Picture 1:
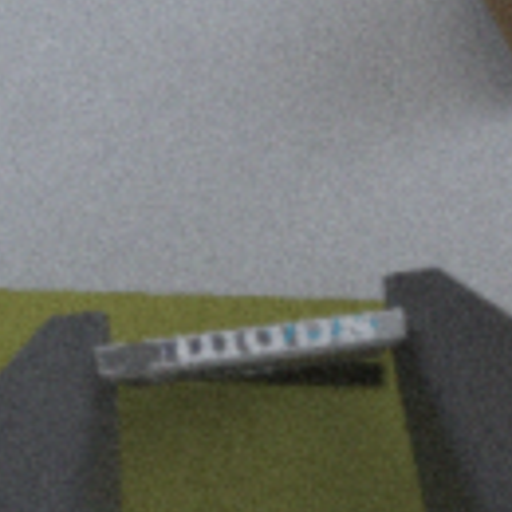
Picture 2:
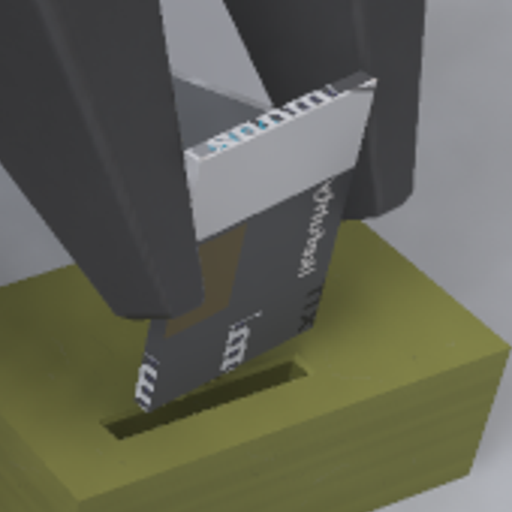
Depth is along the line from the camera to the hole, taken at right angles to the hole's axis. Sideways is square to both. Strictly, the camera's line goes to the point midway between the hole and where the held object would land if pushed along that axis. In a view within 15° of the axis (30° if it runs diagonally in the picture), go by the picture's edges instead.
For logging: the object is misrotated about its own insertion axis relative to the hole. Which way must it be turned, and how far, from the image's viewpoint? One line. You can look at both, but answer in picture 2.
clockwise 9 degrees
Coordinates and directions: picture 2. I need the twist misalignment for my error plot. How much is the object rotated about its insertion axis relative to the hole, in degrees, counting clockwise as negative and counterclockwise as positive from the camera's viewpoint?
9°
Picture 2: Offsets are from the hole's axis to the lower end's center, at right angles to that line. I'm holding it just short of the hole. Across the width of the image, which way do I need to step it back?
To the left.
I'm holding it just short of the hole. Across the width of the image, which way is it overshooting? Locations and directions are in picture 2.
To the right.
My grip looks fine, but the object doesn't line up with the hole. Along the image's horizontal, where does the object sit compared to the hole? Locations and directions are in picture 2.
To the right of it.
